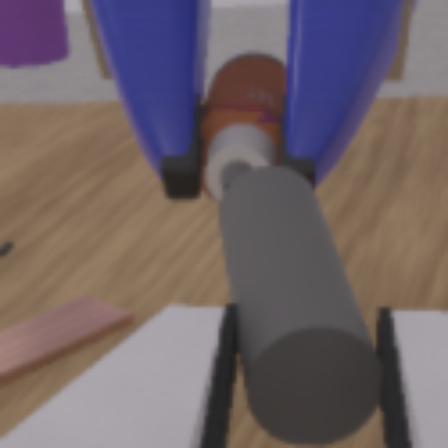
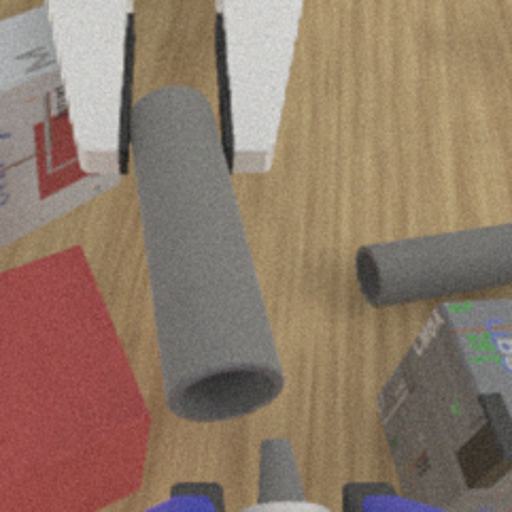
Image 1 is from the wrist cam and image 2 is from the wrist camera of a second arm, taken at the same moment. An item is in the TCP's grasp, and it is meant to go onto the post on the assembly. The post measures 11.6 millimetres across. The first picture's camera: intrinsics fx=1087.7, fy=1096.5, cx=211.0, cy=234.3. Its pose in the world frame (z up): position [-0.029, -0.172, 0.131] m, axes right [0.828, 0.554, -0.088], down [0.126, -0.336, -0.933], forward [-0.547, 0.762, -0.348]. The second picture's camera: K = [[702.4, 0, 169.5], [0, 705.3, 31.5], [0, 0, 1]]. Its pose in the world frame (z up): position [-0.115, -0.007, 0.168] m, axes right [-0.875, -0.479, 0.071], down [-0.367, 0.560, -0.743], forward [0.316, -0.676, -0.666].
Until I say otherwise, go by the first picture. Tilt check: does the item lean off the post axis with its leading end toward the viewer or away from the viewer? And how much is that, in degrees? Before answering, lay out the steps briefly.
Leading end at (268, 212)
30 mm back along its center line: (293, 308)
If it were straight, that would be at (258, 295)
The difference has a component of 7.8 px away from the viewer
At about 7.51 px/mm, that's 7.8 / 7.51 = 1.0 mm
Its rear end leans asin(1.0 / 30) = 2° that way, so its leading end points toward the viewer
Final answer: toward, 2°

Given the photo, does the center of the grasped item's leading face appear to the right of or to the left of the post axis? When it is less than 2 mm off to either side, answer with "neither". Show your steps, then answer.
Leading end at (268, 212), post at (235, 191)
Gap along the axis ≈ 5.7 mm
Pushed straight on, it lands at (269, 199)
Its miss has a component of 35.7 px to the right
Scale that way ≈ 6.55 px/mm
Offset = 35.7 / 6.55 = 5.5 mm
Final answer: right

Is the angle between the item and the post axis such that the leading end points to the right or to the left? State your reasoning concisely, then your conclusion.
Leading end at (268, 212)
30 mm back along its center line: (293, 308)
If it were straight, that would be at (258, 295)
The difference has a component of 37.1 px to the right
At about 8.18 px/mm, that's 37.1 / 8.18 = 4.5 mm
Its rear end leans asin(4.5 / 30) = 9° that way, so its leading end points to the left
Final answer: left
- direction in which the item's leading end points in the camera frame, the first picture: [-0.06, -0.41, 0.91]
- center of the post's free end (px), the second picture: (275, 443)
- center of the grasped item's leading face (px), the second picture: (226, 395)
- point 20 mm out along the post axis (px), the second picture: (259, 282)
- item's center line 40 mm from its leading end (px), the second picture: (177, 152)
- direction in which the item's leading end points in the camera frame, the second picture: [0.14, 0.62, -0.77]
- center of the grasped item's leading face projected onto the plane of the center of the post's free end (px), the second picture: (229, 446)

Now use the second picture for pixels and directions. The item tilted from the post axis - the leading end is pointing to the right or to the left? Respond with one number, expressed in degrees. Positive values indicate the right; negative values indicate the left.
9

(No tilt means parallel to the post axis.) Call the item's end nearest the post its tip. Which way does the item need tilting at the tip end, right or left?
Left
